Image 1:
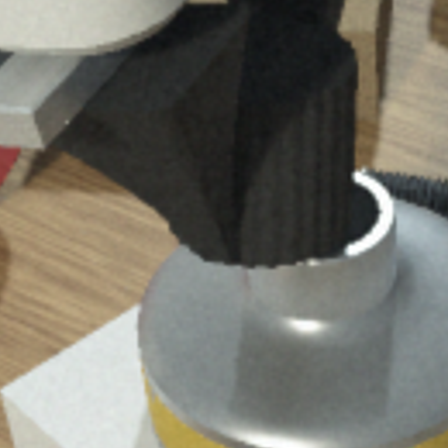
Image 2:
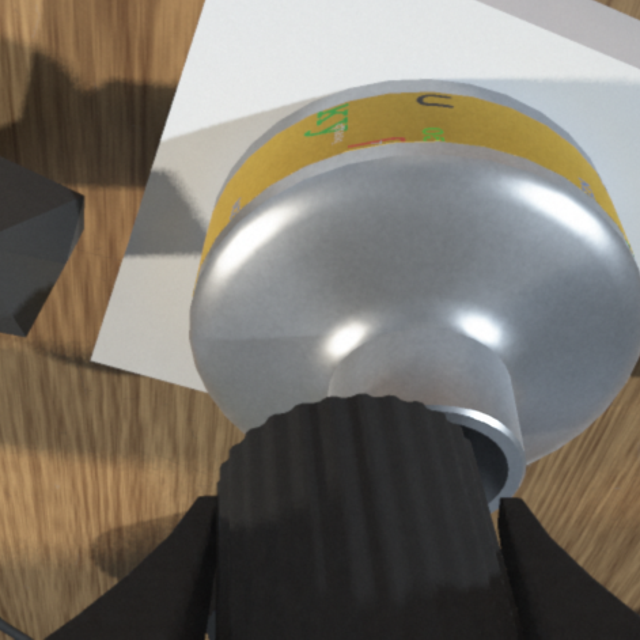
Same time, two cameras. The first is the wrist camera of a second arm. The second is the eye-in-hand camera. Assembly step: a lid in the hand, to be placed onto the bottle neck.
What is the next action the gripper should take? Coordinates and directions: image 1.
Tilt the lid's rear end 4° left and 6° closer to the camera, pivoting on its leading end. Shift the lid 9.8 mm right and 6.0 mm farther from the camera. Then slide it straight on.
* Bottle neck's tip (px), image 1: (319, 212)
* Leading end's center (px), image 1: (259, 214)
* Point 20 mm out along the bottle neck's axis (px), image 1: (314, 114)
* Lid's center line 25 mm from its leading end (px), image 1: (259, 77)
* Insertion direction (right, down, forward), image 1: [0.09, 0.83, 0.54]
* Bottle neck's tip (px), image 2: (425, 475)
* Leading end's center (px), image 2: (347, 480)
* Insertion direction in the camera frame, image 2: [0.01, -0.62, 0.79]
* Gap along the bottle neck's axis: 5.3 mm
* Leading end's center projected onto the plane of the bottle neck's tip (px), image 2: (347, 443)
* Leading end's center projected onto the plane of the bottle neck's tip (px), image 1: (261, 239)
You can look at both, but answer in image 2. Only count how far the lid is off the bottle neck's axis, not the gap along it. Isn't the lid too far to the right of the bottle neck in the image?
No
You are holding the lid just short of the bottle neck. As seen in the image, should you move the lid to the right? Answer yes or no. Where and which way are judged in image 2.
Yes
